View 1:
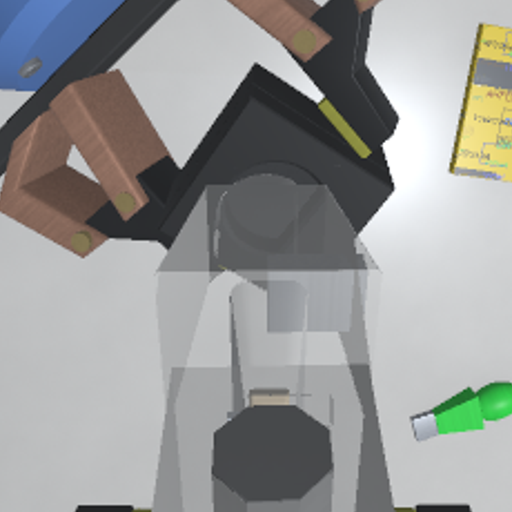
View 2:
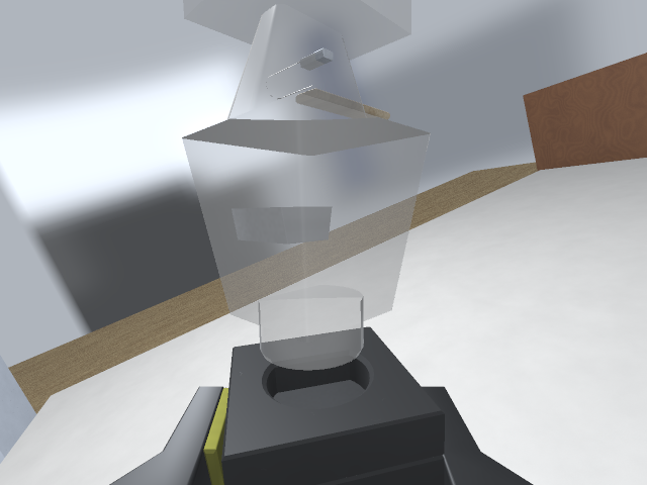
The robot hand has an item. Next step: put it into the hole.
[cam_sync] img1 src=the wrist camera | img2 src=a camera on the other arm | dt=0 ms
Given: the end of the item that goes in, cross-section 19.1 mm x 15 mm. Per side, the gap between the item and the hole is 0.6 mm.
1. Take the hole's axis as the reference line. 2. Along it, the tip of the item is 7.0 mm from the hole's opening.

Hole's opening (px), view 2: (317, 372)
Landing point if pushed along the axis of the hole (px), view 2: (314, 381)
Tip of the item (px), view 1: (266, 215)
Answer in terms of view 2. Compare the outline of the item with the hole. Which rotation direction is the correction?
Clockwise
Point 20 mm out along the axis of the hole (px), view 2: (311, 275)
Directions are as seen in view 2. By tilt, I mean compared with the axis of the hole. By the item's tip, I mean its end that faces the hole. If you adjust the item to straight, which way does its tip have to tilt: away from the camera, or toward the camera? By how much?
Away from the camera, 5 degrees
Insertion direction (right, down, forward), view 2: [0.06, 0.98, 0.18]
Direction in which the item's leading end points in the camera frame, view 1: [-0.06, -0.50, 0.86]
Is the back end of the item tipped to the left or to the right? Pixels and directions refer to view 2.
right
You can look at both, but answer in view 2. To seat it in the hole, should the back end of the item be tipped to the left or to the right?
left
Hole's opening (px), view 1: (275, 210)
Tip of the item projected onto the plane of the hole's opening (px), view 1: (267, 198)
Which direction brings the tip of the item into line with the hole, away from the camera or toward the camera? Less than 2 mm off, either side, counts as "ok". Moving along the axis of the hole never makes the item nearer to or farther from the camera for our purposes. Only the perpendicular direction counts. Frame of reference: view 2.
Away
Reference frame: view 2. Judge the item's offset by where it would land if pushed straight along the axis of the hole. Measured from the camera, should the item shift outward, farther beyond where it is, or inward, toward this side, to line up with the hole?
Outward
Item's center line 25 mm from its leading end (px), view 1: (267, 298)
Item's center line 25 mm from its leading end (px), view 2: (308, 212)
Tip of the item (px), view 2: (312, 347)
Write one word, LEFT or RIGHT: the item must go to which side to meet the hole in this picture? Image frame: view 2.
RIGHT
